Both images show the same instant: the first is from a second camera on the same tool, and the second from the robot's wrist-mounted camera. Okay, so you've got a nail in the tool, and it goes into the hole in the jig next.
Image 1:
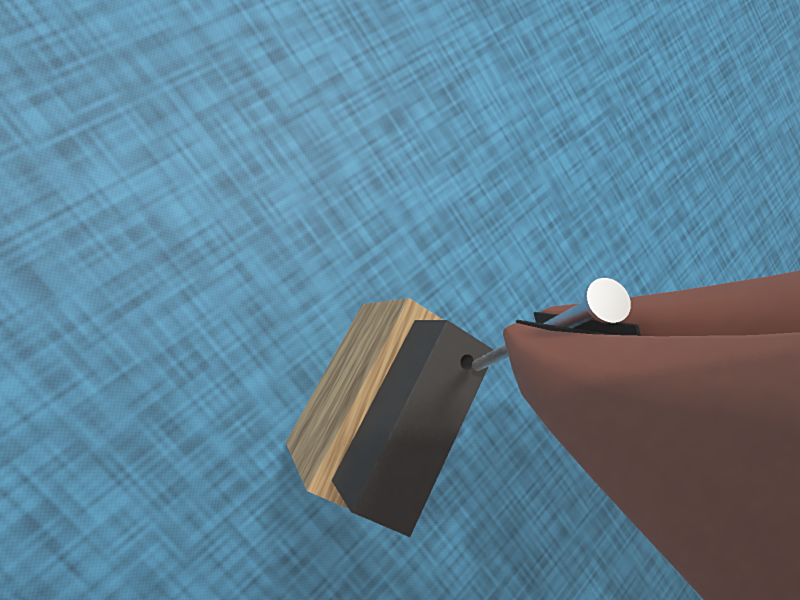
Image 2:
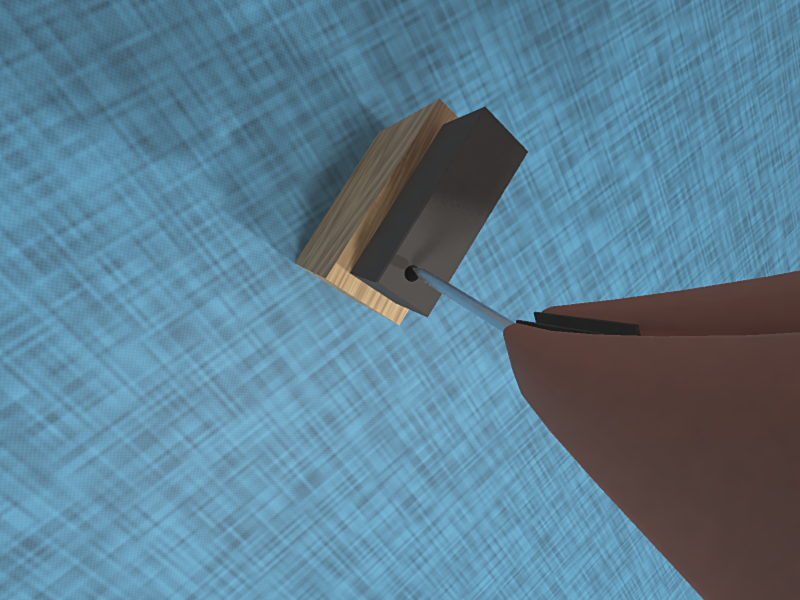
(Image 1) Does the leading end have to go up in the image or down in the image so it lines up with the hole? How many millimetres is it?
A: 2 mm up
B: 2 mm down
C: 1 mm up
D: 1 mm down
A
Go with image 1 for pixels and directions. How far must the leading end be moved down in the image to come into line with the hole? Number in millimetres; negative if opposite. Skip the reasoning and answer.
-2
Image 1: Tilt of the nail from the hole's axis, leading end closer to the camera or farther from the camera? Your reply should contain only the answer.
Farther
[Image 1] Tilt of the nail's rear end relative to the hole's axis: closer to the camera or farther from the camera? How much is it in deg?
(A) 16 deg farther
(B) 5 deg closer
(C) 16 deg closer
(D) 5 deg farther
C
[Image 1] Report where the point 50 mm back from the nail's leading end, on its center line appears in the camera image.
[545, 331]
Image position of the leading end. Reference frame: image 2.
[413, 268]
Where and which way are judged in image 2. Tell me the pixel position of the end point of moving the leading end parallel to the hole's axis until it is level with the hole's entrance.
[410, 267]
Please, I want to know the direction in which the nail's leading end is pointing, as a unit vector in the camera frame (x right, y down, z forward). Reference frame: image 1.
[-0.15, 0.30, 0.94]
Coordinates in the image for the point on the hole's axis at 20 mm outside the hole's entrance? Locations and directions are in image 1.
[504, 368]
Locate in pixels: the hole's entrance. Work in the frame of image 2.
[412, 273]
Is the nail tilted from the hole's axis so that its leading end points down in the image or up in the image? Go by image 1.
Down
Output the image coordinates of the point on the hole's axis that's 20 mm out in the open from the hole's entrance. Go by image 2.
[445, 281]
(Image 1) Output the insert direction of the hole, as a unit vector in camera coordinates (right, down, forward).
[-0.37, 0.05, 0.93]
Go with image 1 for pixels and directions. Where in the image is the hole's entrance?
[467, 362]
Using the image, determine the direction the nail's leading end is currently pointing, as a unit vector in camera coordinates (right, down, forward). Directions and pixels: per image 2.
[-0.56, -0.41, 0.72]
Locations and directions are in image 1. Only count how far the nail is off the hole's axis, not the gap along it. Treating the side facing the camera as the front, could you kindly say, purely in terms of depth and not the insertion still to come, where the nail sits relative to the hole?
Behind it
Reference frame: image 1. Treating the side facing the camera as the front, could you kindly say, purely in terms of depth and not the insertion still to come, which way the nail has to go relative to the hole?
Toward the front
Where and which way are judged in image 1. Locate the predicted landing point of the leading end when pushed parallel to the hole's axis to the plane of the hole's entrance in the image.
[469, 367]
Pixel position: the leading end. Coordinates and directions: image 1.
[472, 367]
